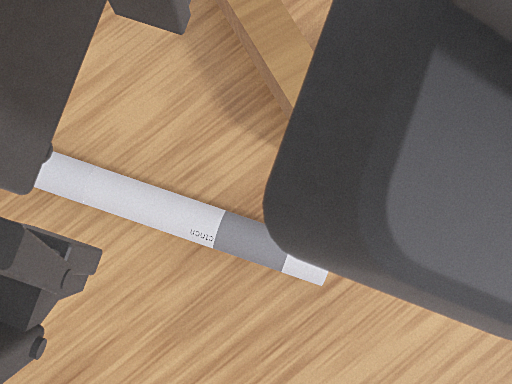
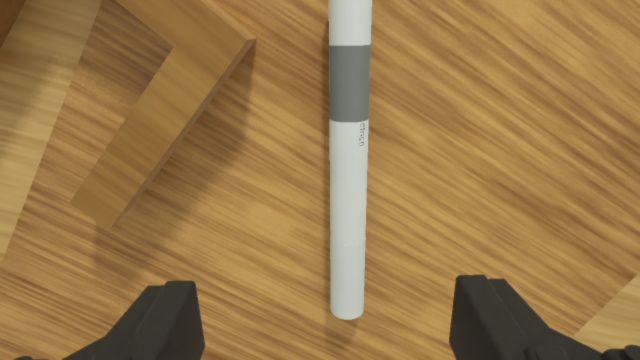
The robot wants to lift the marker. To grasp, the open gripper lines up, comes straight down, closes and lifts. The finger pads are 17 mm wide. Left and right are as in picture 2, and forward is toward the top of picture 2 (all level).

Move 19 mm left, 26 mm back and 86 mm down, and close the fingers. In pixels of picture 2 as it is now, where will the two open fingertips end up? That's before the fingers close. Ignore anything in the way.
(217, 236) and (348, 233)

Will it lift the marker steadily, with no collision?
No.
